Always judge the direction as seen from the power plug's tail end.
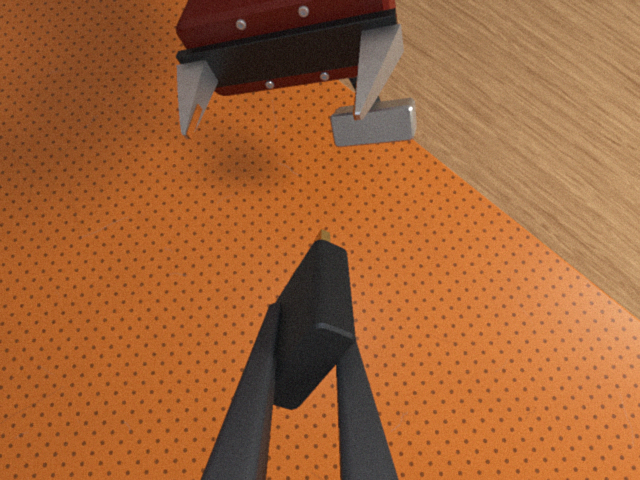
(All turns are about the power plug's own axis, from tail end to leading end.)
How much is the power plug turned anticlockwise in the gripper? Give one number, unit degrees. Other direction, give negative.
-30

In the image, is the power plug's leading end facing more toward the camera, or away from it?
away

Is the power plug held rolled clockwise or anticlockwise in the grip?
clockwise
